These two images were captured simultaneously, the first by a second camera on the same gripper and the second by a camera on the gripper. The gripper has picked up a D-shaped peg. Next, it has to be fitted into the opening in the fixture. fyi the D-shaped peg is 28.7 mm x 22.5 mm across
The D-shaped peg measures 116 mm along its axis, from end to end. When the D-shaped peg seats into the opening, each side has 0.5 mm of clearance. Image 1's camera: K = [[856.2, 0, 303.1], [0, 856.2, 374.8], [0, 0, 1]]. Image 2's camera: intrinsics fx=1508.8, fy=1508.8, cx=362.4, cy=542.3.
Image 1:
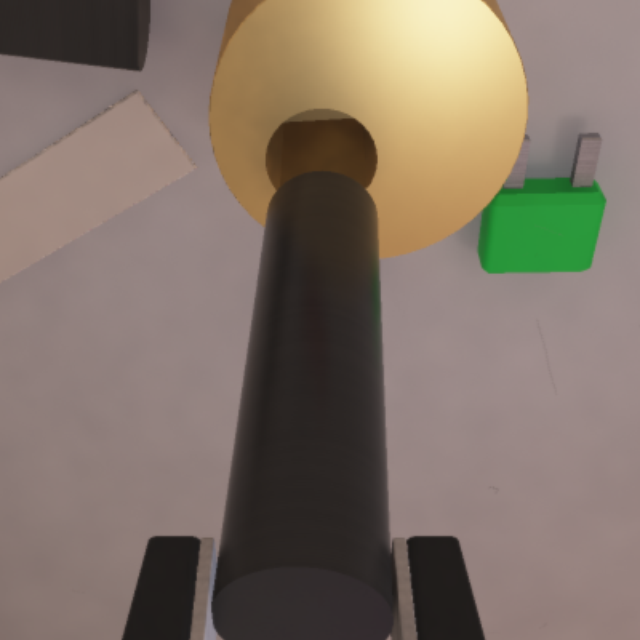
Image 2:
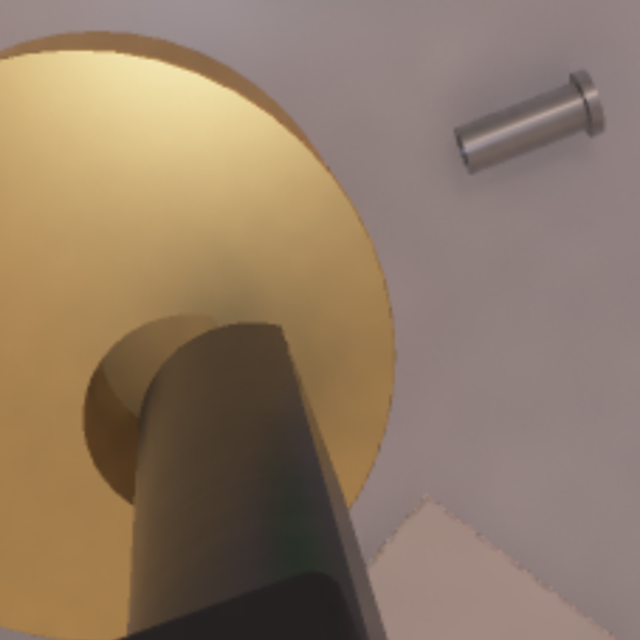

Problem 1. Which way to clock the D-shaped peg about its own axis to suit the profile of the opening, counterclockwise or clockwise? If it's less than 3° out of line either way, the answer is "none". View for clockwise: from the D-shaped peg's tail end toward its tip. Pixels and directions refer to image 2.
counterclockwise
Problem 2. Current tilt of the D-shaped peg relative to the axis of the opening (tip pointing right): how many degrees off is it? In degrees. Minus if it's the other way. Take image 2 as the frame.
-1
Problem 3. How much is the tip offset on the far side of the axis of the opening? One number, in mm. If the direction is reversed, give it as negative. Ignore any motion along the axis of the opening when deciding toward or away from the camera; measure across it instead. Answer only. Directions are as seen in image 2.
-2.6
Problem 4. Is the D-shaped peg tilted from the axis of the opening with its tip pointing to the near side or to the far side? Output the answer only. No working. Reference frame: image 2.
near side
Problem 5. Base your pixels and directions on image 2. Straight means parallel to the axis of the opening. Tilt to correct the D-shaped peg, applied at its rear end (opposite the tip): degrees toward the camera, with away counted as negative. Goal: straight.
2°
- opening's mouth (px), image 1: [321, 161]
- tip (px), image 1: [322, 221]
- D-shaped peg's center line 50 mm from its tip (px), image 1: [315, 347]
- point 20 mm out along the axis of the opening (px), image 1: [321, 201]
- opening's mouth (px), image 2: [192, 421]
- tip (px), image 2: [252, 433]
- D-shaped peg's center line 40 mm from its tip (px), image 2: [272, 555]
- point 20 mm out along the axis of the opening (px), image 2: [193, 466]
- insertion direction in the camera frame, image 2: [-0.11, -0.36, 0.93]
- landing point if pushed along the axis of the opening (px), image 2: [247, 398]
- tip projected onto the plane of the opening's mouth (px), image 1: [322, 189]
